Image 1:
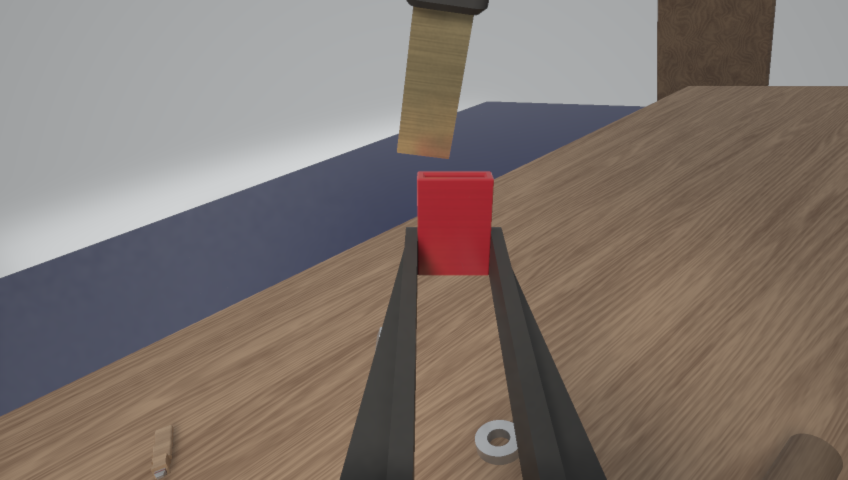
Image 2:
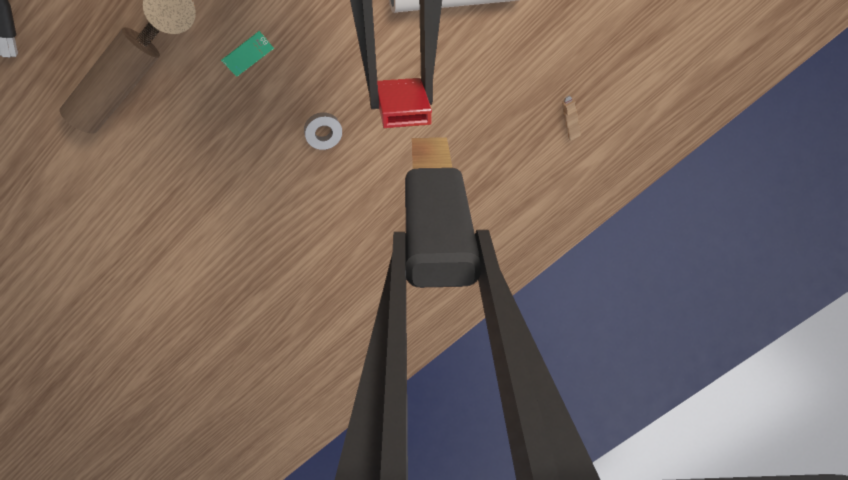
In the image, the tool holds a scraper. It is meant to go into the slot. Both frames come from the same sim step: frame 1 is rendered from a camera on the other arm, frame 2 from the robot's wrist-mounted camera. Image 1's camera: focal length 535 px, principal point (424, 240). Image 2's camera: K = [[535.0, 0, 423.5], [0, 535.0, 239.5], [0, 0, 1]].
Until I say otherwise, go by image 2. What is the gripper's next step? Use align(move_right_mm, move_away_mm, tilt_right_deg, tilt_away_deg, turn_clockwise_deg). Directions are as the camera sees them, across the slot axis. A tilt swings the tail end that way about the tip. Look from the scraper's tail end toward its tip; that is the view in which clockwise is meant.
align(-7.0, -10.9, 5, 12, 0)
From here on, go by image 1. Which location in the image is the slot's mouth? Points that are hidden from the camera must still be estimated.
(455, 174)
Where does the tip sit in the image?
(422, 155)
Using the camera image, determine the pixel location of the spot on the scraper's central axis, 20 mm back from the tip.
(431, 92)
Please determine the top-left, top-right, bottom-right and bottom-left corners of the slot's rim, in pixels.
(425, 173), (484, 173), (485, 176), (425, 176)
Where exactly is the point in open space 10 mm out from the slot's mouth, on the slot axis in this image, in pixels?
(455, 141)
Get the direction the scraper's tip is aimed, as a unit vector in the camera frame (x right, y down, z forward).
[-0.13, 0.82, 0.56]
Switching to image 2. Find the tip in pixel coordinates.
(429, 138)
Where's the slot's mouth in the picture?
(407, 119)
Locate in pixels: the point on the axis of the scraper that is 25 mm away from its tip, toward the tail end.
(431, 161)
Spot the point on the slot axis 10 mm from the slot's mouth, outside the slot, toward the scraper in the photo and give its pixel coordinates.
(410, 130)
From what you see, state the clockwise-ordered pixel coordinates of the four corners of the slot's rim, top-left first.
(387, 117), (426, 114), (426, 121), (388, 124)
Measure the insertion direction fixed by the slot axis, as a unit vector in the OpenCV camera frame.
[-0.16, -0.67, 0.72]
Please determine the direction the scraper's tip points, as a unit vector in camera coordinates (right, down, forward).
[-0.03, -0.54, 0.84]
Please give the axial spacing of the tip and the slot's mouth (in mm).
3.6
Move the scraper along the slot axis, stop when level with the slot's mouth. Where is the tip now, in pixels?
(427, 134)
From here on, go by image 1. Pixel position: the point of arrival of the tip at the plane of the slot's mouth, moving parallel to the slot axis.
(422, 166)
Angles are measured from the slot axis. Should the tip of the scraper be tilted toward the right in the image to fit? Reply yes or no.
yes
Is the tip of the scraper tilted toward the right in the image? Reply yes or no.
no
